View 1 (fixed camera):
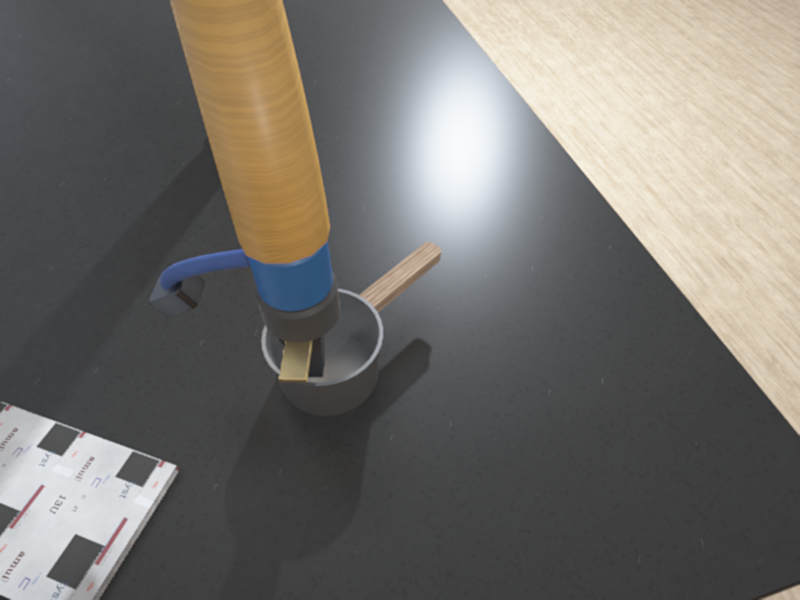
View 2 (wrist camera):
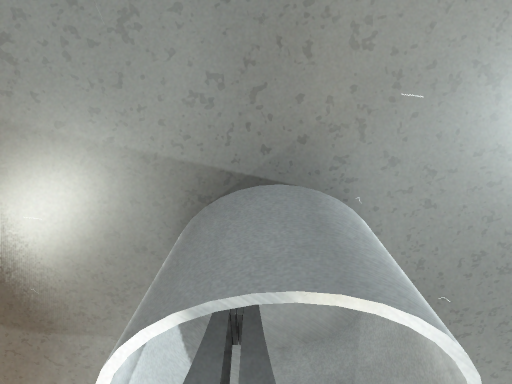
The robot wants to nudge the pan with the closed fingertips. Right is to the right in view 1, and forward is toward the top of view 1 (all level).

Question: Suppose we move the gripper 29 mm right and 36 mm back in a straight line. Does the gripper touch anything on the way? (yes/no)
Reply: yes
